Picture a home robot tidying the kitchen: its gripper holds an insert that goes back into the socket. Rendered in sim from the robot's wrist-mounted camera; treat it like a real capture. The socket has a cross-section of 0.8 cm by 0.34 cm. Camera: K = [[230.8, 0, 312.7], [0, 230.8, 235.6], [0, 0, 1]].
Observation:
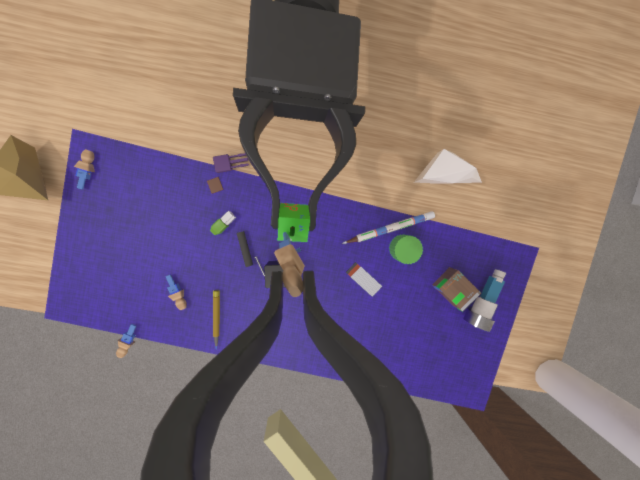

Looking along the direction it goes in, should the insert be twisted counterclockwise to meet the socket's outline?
No.

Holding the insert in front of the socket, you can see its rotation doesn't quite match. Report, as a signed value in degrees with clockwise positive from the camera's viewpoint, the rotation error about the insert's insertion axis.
-29 degrees

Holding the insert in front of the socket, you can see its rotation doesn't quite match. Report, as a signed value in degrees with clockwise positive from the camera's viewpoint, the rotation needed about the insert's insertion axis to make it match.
+29 degrees

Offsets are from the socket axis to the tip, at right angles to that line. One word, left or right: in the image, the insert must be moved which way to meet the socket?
right

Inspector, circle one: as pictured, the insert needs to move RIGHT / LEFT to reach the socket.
Right

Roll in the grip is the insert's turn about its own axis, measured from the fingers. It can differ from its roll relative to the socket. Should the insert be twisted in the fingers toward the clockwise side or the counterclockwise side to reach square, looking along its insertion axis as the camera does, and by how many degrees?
the clockwise side, 25 degrees

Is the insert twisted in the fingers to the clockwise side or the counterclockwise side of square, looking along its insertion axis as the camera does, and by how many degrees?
the counterclockwise side, 25 degrees

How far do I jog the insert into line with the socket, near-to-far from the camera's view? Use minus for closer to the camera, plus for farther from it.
-3 mm

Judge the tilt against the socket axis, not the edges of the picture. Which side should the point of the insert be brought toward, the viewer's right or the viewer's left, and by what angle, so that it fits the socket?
The viewer's right, 6°

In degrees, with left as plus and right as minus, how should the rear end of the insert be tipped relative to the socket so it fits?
+6°
